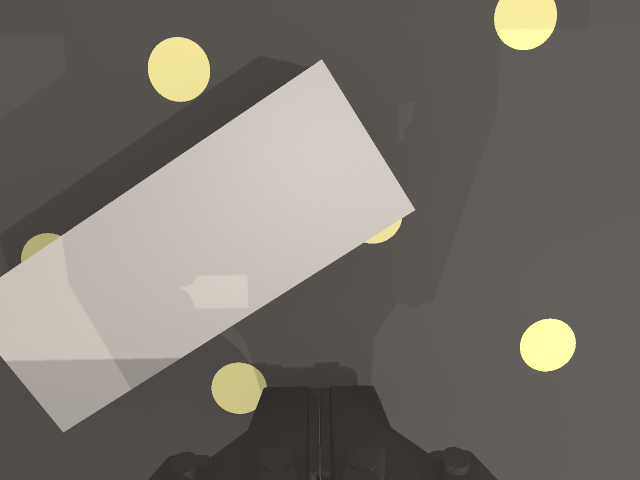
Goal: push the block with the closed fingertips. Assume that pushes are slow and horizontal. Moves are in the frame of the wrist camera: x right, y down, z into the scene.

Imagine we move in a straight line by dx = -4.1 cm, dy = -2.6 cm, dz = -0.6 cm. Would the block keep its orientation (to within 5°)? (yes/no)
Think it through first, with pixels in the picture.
The push goes from (319, 416) to (110, 294).
In the picture, it goes mostly left.
The center of mass is at (194, 247). Projected to the push's height, it's at (197, 244).
The push's line passes below the center of mass.
Pushing left, below the center of mass, turns it clockwise.
Answer: no
